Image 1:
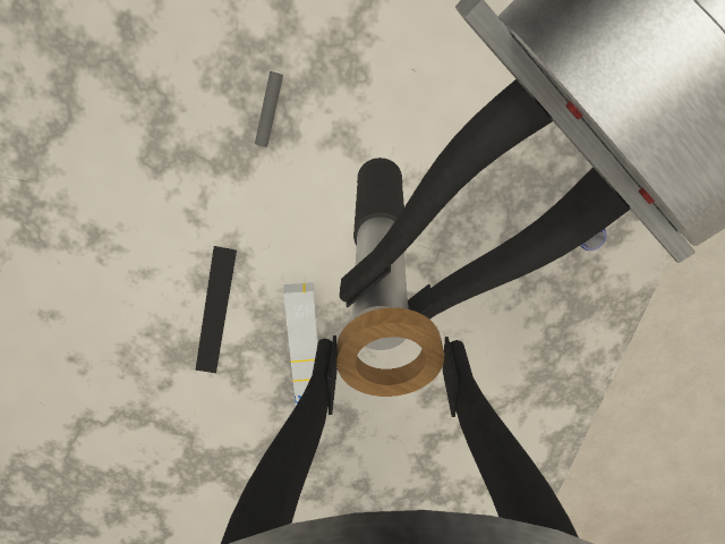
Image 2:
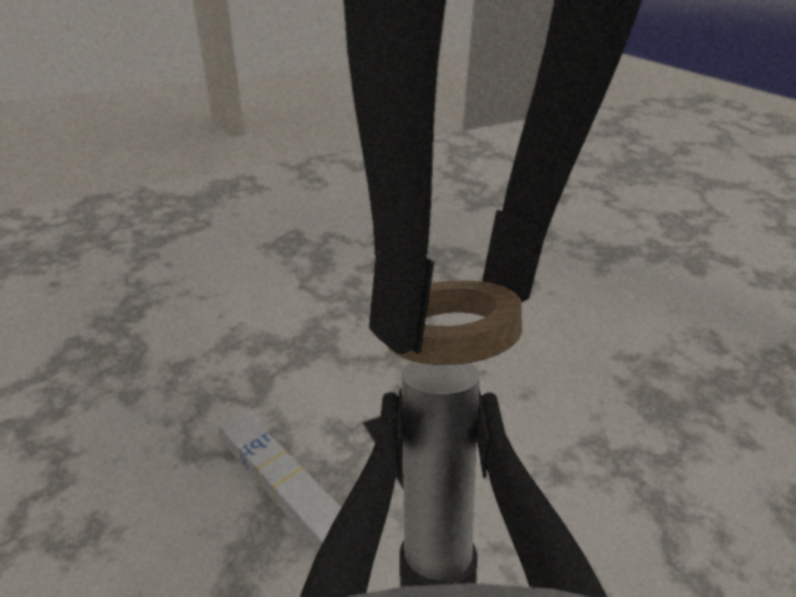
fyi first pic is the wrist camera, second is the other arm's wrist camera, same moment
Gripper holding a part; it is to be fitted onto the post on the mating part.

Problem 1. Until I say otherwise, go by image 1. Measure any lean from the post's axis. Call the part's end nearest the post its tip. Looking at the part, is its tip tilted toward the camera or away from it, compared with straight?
toward
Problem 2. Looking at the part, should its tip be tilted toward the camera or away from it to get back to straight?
away
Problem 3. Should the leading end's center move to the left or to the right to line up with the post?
Left
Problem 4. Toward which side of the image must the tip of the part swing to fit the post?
Right
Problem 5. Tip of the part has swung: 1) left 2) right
1
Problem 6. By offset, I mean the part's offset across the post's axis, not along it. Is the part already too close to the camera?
Yes
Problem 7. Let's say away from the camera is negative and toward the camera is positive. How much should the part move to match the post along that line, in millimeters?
-5.8 mm
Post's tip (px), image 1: (380, 328)
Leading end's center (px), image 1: (388, 345)
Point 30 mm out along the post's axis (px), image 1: (380, 398)
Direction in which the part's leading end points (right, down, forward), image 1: [-0.04, -0.62, 0.79]
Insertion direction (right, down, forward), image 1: [0.03, -0.57, 0.82]
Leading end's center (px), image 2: (452, 331)
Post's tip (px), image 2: (440, 373)
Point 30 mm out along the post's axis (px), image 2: (442, 260)
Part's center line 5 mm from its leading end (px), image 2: (450, 312)
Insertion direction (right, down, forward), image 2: [0.02, 0.93, 0.38]
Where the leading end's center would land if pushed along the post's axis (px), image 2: (450, 385)
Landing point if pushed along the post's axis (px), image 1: (388, 315)
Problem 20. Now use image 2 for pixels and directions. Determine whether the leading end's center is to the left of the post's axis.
No
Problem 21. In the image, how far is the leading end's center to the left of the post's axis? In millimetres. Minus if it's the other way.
-2.6
